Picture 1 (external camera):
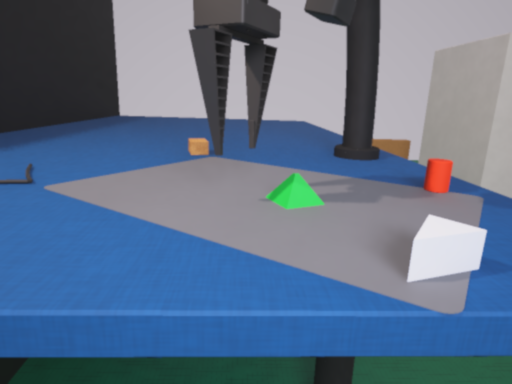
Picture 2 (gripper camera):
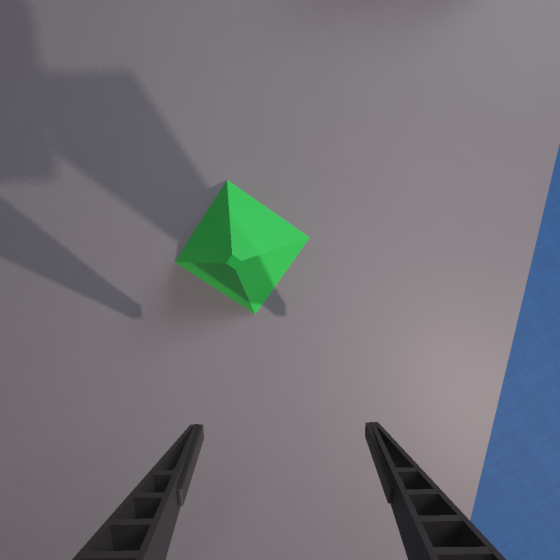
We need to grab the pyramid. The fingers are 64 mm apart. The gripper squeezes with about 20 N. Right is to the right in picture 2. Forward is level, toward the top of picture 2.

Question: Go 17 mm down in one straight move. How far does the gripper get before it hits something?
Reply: All the way
